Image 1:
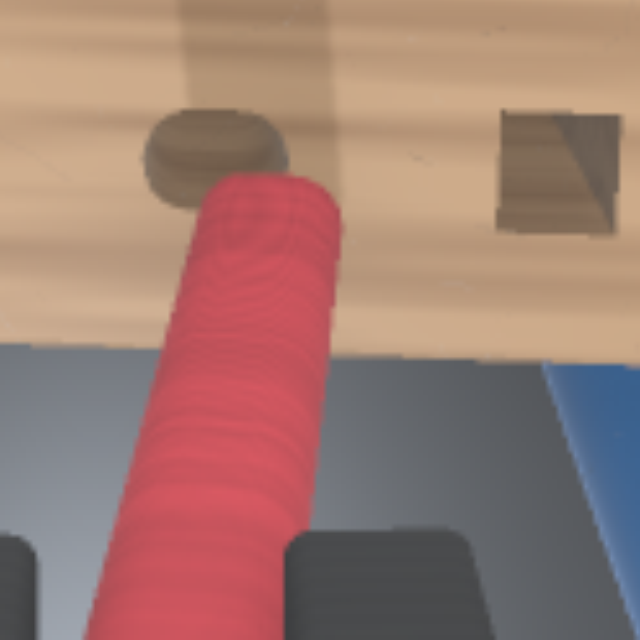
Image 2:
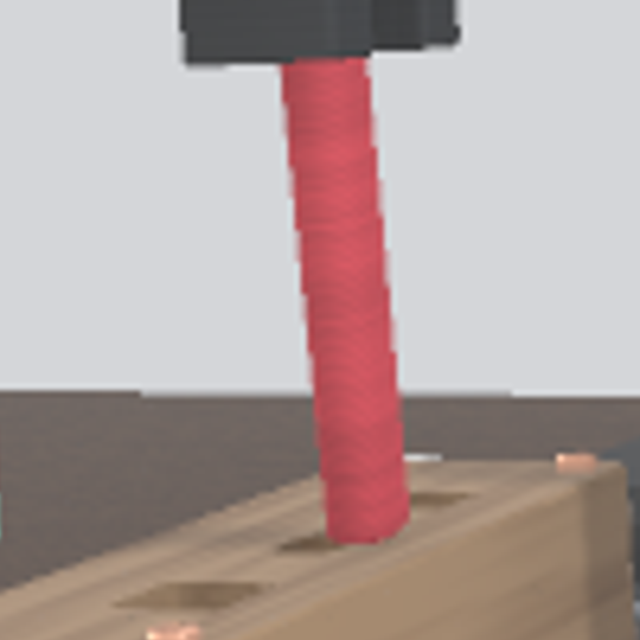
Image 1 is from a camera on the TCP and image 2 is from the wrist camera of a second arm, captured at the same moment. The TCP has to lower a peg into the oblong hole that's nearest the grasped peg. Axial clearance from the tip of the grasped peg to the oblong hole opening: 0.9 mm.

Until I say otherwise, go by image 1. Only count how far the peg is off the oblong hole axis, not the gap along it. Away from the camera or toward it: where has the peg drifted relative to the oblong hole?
Away from it

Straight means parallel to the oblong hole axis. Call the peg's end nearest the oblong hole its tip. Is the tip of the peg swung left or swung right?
It's swung right.

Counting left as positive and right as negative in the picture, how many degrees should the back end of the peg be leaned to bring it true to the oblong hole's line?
-8.3°
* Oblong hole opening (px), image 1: [215, 160]
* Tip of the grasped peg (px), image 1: [270, 221]
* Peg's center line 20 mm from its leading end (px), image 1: [246, 349]
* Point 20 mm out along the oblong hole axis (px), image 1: [223, 270]
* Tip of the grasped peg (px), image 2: [369, 529]
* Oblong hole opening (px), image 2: [316, 544]
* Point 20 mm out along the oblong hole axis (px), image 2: [303, 368]
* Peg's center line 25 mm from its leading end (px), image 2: [348, 316]
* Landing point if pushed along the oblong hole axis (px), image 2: [369, 537]
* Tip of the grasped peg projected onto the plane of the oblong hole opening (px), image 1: [270, 216]

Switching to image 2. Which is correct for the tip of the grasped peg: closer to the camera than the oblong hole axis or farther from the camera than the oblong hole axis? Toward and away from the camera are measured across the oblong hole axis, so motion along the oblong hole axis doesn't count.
Farther

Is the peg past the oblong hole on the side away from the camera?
Yes

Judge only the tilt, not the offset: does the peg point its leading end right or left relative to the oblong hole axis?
Right

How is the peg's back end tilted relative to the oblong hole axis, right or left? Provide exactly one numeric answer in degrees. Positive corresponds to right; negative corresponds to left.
-1.5

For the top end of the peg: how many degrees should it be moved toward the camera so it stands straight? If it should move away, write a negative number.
-8.3°
